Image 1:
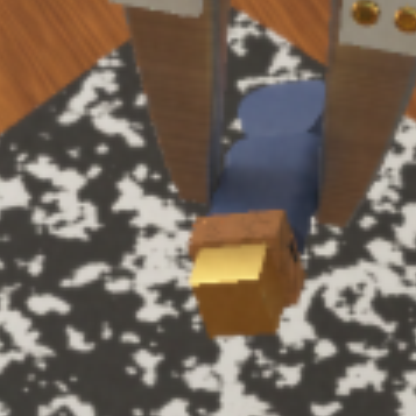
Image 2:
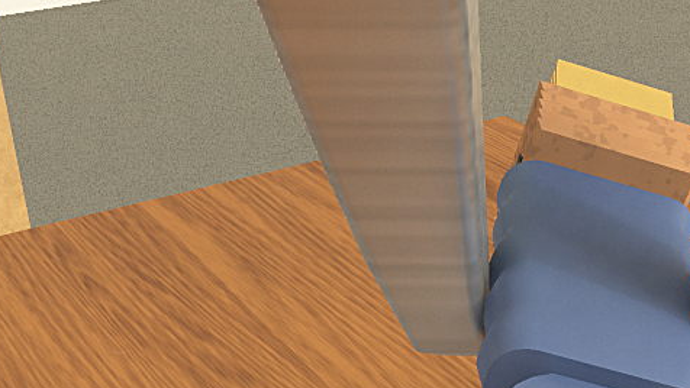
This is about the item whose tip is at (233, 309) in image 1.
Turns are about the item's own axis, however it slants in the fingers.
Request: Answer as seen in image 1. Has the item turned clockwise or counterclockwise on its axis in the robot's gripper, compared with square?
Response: counterclockwise
